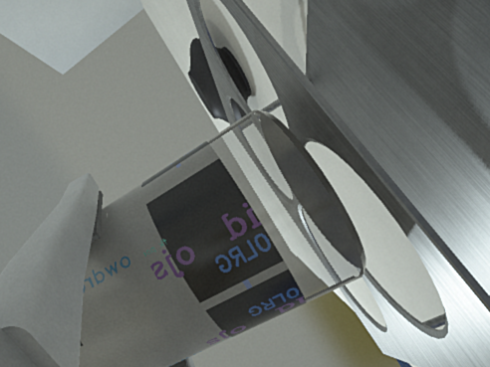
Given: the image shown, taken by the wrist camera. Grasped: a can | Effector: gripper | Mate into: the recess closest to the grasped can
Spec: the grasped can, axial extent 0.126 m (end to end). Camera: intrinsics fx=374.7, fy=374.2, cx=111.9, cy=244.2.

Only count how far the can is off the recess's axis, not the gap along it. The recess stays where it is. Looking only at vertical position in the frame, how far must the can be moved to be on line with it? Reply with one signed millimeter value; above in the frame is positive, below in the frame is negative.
-19.8 mm
